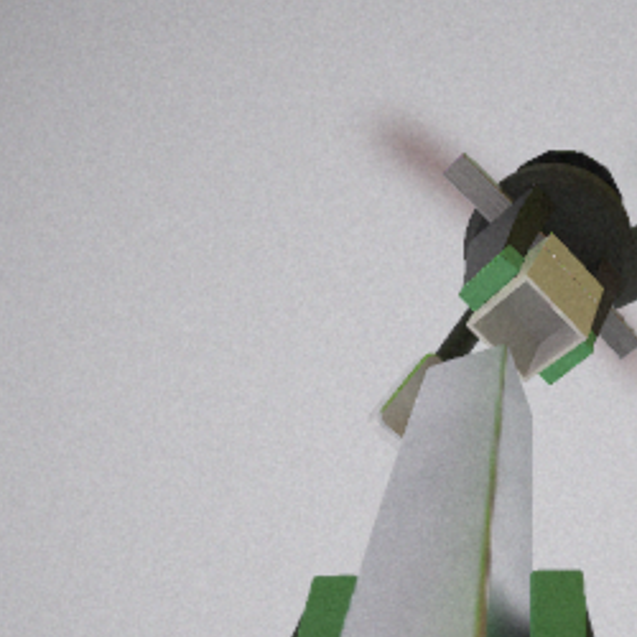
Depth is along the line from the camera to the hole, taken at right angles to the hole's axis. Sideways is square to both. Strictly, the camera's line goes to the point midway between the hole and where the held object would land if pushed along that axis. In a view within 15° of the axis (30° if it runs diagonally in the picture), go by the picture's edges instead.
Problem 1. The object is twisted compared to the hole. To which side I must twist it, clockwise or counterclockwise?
Counterclockwise
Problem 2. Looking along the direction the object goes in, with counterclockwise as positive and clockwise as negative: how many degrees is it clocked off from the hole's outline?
-26°
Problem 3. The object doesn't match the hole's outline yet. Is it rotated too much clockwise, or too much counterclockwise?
It's rotated too much clockwise.
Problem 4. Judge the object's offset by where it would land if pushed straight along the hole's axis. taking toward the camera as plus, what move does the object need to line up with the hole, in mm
+3.0 mm
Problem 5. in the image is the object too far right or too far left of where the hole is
too far left
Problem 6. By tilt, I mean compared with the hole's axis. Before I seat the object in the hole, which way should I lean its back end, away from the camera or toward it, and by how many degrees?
Away from the camera, by 14 degrees.
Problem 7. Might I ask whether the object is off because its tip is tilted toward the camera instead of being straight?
No
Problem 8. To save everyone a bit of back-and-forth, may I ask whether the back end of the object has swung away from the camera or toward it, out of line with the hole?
Toward
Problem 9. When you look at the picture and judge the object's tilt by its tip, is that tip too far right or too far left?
The tip is too far left.
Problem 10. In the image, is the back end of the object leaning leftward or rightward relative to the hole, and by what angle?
Rightward, 8°
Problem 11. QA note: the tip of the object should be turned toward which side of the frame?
Right
